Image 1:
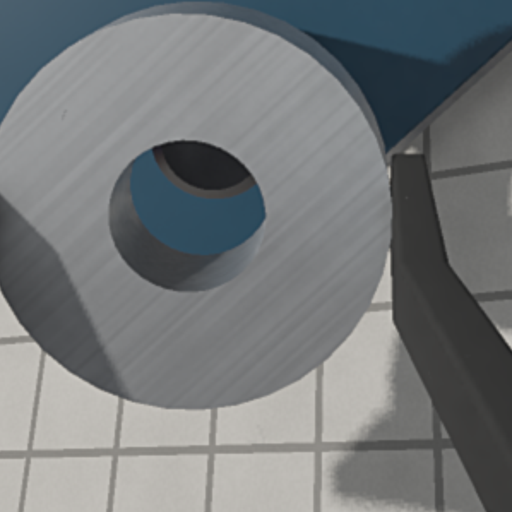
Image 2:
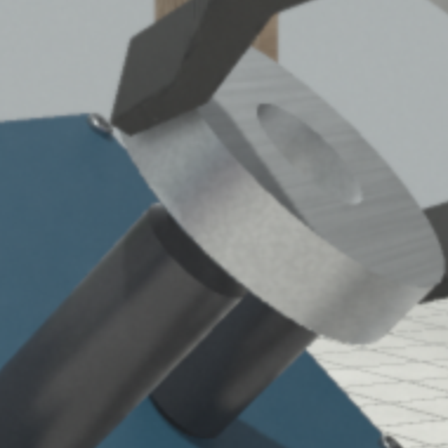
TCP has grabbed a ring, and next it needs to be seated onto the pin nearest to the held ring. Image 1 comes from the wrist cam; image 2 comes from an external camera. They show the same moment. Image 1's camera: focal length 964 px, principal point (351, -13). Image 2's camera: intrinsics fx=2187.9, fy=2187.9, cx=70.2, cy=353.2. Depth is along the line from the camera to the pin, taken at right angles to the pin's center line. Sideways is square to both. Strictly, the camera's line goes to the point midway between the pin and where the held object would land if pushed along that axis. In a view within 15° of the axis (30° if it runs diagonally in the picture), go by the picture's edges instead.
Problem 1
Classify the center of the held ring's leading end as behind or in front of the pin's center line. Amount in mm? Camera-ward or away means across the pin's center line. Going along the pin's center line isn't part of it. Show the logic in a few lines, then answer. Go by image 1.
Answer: Image 1: leading end at (202, 185), pin at (212, 140)
Image 2: leading end at (253, 212), pin at (206, 241)
Let g be the gap along the axis, d the offset away from image 1's camera, and s the offset to the right in image 1
s ≈ 1.6 mm
In image 1 it looks 6.2 mm out along the axis: 0.3 g + 0.95 d - 0.02 s = 6.2
In image 2 it looks 7.7 mm out along the axis: 0.94 g - 0.34 d + 0.04 s = 7.7
Solving: g = 9.4 mm, d = 3.6 mm
So: behind, 3.6 mm
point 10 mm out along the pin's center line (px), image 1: (201, 160)
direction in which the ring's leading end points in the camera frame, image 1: [0.00, -0.11, 0.99]
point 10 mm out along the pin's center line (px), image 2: (250, 194)
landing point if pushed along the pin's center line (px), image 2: (211, 256)
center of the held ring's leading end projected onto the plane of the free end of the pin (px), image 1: (211, 165)
